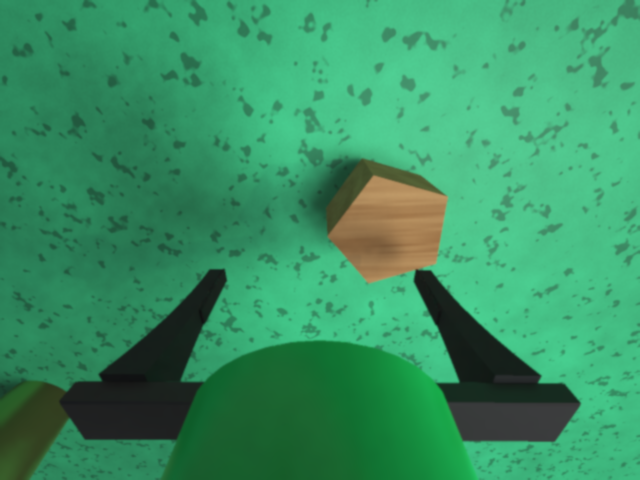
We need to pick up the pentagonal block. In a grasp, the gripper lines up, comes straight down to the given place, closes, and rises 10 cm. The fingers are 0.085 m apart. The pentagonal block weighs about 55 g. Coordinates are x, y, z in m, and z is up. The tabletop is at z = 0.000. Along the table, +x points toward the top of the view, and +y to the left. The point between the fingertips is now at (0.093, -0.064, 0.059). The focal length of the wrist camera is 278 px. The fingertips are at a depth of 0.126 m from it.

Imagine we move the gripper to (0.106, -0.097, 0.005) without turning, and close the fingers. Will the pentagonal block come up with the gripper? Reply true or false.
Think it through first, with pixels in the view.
Open fingertips: (304, 205) and (445, 206)
Their height above the table: 0.005 m
Way in: clear.
The fingers overlap it by 0.035 m from their tips.
Width at the pads: 0.055 m
Once gripped, the pads press on it head-on.
Weight: about 55 g
Center of mass: (382, 218), 0.004 m horizontally from the middle of where it's gripped
The pads can hold that.
Answer: true

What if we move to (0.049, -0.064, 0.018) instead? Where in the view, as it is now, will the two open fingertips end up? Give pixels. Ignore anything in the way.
(255, 294) and (384, 295)

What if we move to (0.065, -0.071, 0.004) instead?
(267, 262) and (392, 262)
